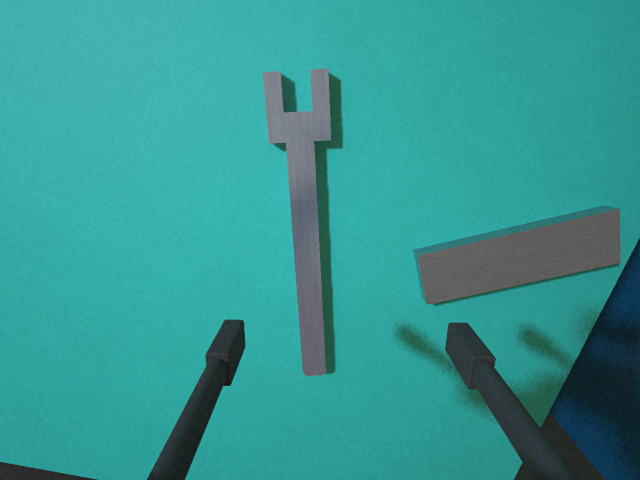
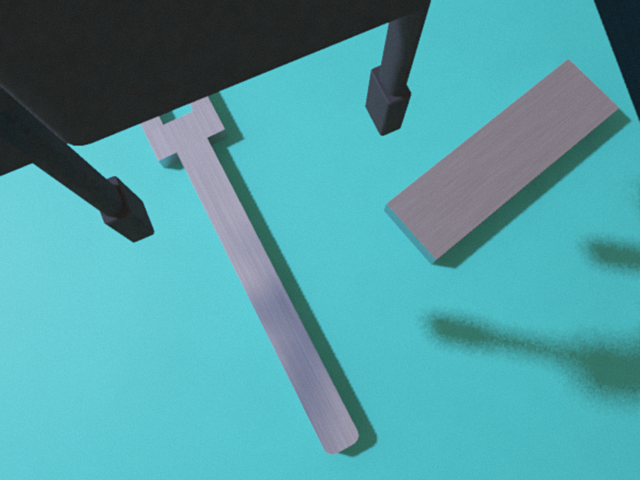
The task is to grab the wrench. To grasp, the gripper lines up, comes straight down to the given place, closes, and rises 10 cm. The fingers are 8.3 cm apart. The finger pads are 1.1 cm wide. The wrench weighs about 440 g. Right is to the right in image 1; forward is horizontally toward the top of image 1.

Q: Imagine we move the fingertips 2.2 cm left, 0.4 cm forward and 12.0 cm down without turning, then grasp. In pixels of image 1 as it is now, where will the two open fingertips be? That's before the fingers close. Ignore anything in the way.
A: (251, 242) and (362, 243)

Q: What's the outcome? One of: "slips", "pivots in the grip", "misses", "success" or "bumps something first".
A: success

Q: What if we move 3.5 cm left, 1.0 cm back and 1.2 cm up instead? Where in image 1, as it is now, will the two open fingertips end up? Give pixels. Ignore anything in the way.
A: (151, 373) and (364, 376)

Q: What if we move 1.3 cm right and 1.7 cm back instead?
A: (278, 368) and (472, 370)

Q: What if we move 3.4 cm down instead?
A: (259, 297) and (422, 299)

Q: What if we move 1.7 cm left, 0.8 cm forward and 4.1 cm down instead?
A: (229, 277) and (388, 279)
